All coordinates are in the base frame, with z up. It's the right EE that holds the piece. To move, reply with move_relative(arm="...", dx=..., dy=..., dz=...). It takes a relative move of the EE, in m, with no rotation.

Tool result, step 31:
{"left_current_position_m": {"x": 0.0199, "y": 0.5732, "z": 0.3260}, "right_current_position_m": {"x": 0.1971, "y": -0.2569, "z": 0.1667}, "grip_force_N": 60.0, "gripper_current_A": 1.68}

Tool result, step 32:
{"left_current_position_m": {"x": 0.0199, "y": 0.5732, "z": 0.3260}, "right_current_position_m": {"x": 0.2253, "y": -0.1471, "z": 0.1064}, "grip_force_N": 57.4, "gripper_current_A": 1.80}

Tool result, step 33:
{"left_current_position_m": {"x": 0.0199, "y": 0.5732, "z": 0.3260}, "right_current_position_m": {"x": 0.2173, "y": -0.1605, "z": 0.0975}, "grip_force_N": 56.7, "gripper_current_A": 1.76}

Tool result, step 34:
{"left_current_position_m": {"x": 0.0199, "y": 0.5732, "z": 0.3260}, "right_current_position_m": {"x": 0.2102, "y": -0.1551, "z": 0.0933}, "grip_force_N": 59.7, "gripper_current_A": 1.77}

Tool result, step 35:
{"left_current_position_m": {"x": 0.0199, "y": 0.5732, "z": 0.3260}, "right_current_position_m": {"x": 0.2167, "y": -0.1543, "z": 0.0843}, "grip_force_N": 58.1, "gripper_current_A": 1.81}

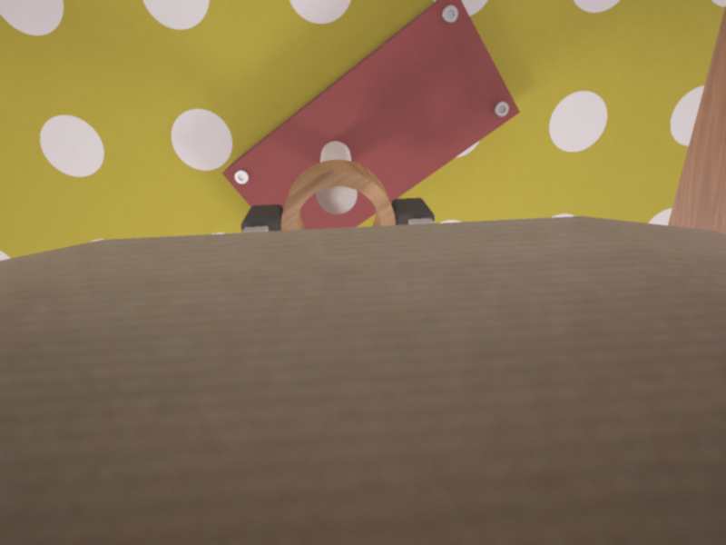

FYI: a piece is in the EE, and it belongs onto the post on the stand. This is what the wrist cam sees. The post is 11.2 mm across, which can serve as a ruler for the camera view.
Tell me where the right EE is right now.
{"x": 0.2167, "y": -0.1543, "z": 0.0843}

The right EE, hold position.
move_relative(arm="right", dx=0.0000, dy=0.0000, dz=0.0000)

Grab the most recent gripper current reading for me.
1.81 A
